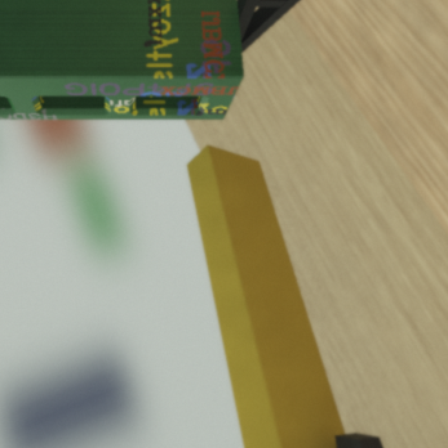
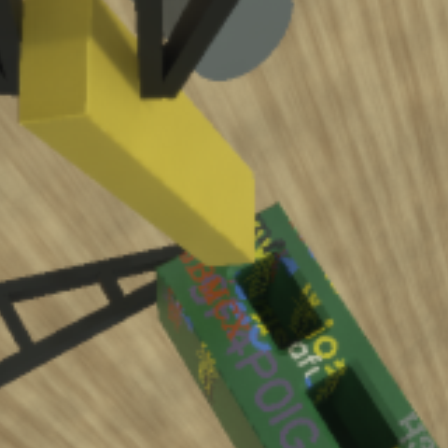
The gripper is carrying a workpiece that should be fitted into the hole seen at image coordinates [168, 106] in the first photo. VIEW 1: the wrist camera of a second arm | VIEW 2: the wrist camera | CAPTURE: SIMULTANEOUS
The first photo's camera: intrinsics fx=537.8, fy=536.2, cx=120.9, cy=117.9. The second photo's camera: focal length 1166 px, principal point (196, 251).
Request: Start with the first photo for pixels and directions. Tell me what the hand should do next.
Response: Swing the workpiece's rear end 7° left and 18° away from the camera, pivoting on its leading end. Roll it 31° counterclockwise, as seen from its rear end. Shift the workpiece 12.9 mm left and 2.0 mm away from the camera. Then slide it straight in.
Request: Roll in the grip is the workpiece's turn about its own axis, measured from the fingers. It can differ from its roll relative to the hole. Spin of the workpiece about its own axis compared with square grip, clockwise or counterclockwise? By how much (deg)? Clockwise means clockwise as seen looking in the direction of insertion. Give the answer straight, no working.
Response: Counterclockwise, 1°
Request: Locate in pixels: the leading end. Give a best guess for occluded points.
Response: (222, 162)
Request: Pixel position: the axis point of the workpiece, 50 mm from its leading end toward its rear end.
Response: (280, 383)
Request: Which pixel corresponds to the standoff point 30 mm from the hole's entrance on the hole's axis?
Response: (172, 220)
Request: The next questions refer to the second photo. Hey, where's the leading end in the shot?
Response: (230, 219)
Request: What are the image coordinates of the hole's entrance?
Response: (278, 298)
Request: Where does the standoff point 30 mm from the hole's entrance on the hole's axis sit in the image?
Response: (294, 240)
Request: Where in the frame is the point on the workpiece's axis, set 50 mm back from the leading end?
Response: (123, 119)
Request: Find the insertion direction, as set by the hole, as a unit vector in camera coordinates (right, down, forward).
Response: [-0.02, 0.34, 0.94]
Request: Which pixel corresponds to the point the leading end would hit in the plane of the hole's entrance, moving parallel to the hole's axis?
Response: (226, 252)
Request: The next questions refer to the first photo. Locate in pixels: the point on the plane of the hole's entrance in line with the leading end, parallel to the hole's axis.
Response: (218, 100)
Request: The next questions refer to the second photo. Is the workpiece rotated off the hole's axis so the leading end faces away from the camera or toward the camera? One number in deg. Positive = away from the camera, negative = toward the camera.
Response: 9
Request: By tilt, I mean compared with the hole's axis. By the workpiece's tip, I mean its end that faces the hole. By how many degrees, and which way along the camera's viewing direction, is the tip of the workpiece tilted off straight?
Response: 9° away from the camera
